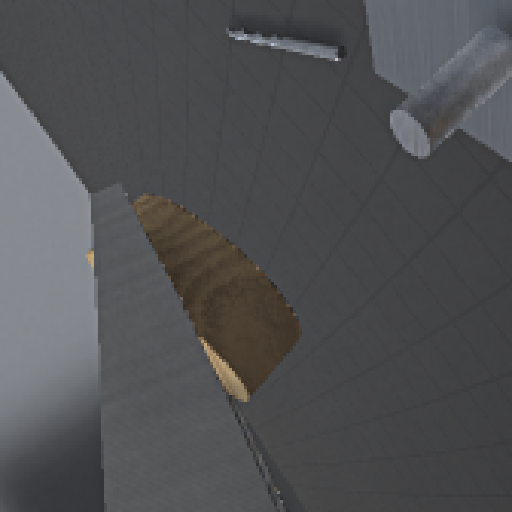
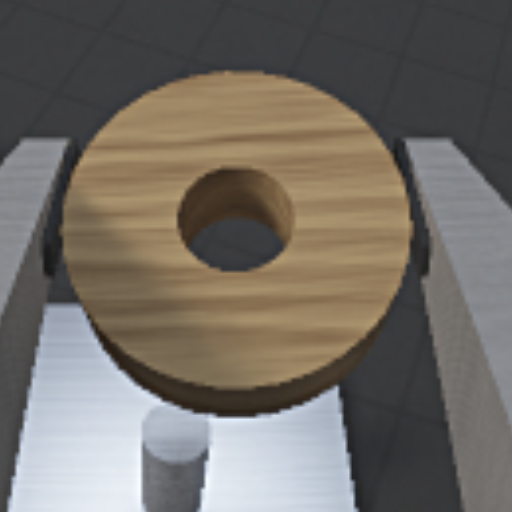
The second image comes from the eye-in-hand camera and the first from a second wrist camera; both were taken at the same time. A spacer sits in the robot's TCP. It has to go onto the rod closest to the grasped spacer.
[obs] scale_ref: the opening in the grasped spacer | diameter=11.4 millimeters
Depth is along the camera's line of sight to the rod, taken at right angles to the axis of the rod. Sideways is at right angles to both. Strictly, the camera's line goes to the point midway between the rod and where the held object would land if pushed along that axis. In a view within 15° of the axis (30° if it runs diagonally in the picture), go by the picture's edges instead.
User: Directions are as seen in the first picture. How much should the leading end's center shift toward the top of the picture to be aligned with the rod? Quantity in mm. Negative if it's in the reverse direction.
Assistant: -2.5

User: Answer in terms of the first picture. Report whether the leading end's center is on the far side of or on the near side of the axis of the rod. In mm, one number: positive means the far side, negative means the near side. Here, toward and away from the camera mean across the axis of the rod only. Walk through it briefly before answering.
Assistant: The first picture: leading end at (218, 269), rod at (409, 133)
The second picture: leading end at (237, 265), rod at (176, 431)
Let g be the gap along the axis, d the offset away from the first picture's camera, and s the offset downward in the first picture
s ≈ -2.5 mm
In the first picture it looks 35.6 mm out along the axis: 0.88 g + 0.48 d = 35.6
In the second picture it looks 5.3 mm across the axis (right is positive): -0.88 d - 0.47 s = 5.3
Solving: g = 43.0 mm, d = -4.7 mm
Answer: -4.7

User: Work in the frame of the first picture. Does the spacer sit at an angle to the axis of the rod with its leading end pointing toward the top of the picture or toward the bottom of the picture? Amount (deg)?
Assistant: Up, 13°

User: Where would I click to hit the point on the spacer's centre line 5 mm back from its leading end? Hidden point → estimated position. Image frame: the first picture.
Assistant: (197, 293)

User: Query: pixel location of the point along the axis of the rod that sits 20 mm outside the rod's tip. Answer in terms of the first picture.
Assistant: (329, 202)

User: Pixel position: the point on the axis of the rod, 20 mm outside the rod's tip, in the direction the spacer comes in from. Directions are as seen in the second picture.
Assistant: (180, 365)

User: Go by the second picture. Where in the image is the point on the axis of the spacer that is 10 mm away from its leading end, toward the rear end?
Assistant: (236, 227)

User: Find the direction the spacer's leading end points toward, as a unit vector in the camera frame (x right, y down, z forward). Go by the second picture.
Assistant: [0.01, 0.58, 0.81]

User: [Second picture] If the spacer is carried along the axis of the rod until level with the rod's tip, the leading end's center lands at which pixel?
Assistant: (213, 434)

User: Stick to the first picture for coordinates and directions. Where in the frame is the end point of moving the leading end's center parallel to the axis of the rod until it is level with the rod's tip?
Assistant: (410, 114)

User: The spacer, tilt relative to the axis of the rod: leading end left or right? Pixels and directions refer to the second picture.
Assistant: Right
